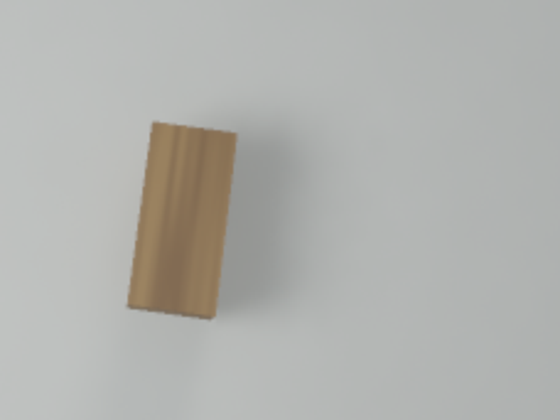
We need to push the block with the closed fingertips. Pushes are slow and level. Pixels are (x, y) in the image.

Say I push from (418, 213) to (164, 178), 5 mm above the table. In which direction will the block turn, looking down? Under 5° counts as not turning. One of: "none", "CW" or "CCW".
CCW
